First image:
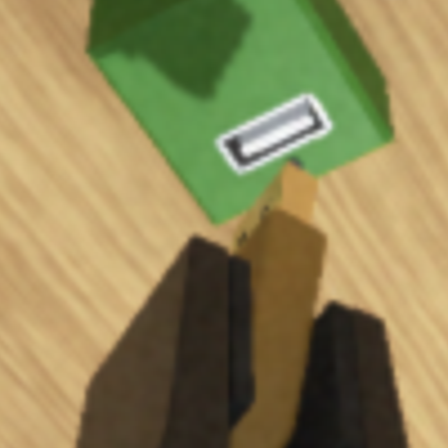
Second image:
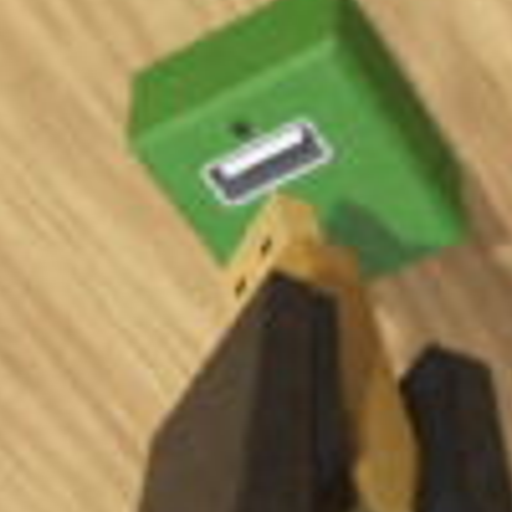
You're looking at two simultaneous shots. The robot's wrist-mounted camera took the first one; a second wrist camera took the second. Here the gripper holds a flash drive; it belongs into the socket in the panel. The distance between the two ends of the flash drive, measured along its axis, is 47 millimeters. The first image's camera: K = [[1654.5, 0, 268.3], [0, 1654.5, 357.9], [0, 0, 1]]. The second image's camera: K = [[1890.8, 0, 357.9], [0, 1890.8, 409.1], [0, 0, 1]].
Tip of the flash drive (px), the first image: [277, 203]
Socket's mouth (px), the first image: [273, 134]
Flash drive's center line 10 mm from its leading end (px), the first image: [265, 257]
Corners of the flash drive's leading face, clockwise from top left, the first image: [287, 159], [320, 179], [267, 245], [235, 226]
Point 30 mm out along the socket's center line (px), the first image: [281, 287]
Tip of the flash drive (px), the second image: [264, 242]
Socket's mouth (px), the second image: [266, 163]
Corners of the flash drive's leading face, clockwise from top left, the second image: [273, 188], [312, 204], [255, 293], [217, 279]
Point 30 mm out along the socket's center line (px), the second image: [262, 339]
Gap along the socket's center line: 14.4 mm
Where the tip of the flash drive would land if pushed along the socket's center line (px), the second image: [266, 163]
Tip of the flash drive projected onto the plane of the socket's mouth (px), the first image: [273, 134]
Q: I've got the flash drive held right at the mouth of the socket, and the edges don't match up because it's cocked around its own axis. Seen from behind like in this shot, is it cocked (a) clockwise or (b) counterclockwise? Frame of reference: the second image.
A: b
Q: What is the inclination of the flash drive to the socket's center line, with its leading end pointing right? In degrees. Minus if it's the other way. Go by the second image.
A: -9
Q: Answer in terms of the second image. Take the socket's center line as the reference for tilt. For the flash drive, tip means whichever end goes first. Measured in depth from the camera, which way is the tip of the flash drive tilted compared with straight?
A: Away from the camera
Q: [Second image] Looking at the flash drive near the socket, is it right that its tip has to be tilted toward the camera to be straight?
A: Yes
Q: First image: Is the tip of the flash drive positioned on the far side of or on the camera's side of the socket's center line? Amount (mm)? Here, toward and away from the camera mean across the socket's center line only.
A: 0.0 mm
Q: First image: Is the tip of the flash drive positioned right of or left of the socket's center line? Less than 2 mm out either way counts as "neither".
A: neither
